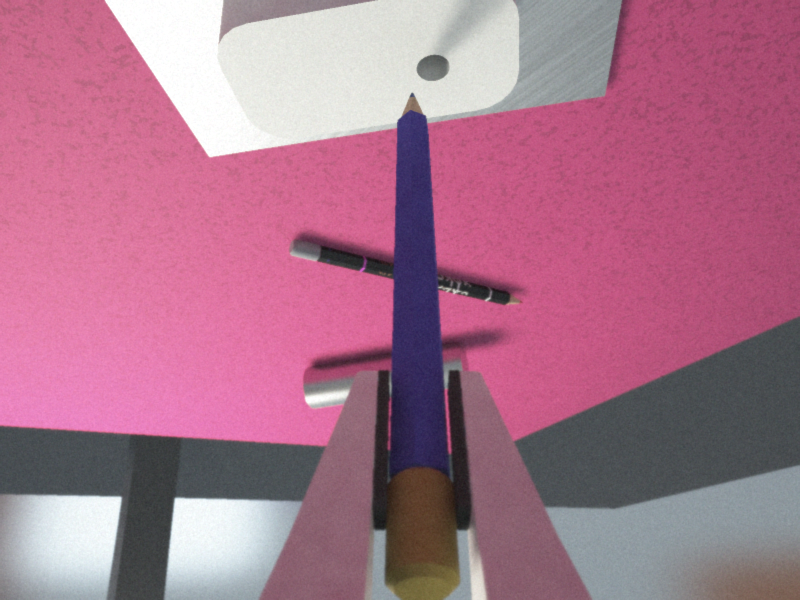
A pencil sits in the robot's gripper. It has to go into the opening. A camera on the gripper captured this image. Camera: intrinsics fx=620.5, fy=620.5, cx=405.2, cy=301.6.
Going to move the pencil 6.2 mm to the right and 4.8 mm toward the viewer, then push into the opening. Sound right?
Not yet. Swing the pencil's tail end 22 deg away from the viewer, pivoting on its leading end. Then make that move, and guide it straight in.
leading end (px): [412, 93]
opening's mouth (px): [433, 68]
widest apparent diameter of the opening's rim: 33 px
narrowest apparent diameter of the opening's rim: 26 px
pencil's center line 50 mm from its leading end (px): [414, 188]
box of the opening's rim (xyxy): [416, 54, 449, 81]
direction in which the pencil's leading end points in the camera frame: [0.00, -0.65, 0.76]
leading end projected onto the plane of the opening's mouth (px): [411, 84]
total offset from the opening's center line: 7.9 mm
